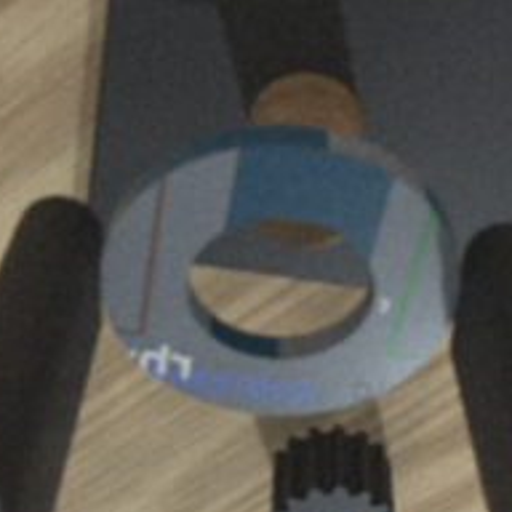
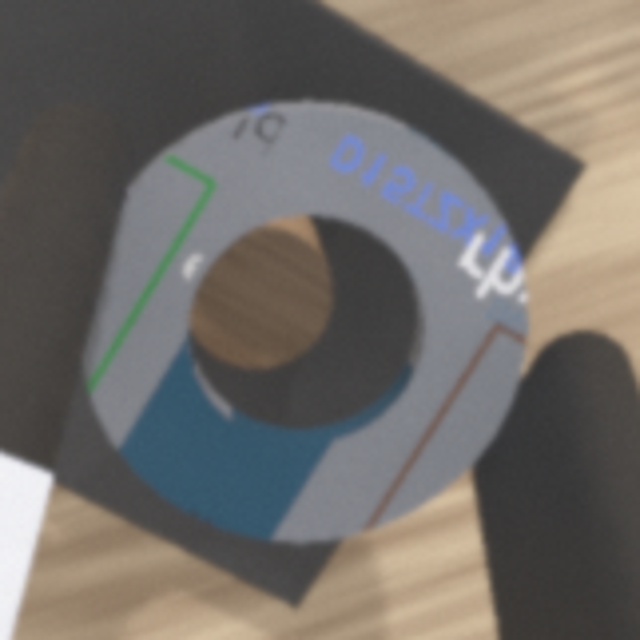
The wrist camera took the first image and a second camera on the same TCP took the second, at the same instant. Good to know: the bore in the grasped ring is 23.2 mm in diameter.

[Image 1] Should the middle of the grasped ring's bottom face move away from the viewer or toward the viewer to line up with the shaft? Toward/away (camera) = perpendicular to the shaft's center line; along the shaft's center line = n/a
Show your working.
Image 1: leading end at (280, 268), shaft at (306, 200)
Image 2: leading end at (303, 319), shaft at (258, 297)
Let g be the gap along the axis, d the offset away from image 1's camera, and s the offset to the right in image 1
s ≈ -3.2 mm
In image 1 it looks 8.5 mm out along the axis: 0.58 g + 0.82 d + 0.01 s = 8.5
In image 2 it looks 3.0 mm out along the axis: 0.3 g - 0.81 d - 0.5 s = 3.0
Solving: g = 11.3 mm, d = 2.4 mm
Answer: Toward
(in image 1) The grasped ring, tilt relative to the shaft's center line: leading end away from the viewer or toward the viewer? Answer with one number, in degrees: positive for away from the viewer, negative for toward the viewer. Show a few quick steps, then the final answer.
Leading end at (280, 268)
10 mm back along its center line: (279, 323)
If it were straight, that would be at (279, 320)
The difference has a component of 2.5 px away from the viewer
At about 6.41 px/mm, that's 2.5 / 6.41 = 0.4 mm
Its rear end leans asin(0.4 / 10) = 2° that way, so its leading end points toward the viewer
Answer: -2
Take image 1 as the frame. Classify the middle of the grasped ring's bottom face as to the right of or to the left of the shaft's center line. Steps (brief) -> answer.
Leading end at (280, 268), shaft at (306, 200)
Gap along the axis ≈ 11.3 mm
Pushed straight on, it lands at (281, 215)
Its miss has a component of 24.6 px to the left
Scale that way ≈ 7.6 px/mm
Offset = 24.6 / 7.6 = 3.2 mm
Answer: Left
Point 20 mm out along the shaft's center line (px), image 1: (306, 297)
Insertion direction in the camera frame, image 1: [0.01, -0.58, 0.81]
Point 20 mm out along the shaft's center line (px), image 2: (269, 358)
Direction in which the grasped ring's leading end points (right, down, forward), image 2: [-0.09, -0.21, 0.97]
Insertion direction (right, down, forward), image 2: [-0.09, -0.25, 0.97]
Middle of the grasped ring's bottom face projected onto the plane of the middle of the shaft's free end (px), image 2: (294, 286)
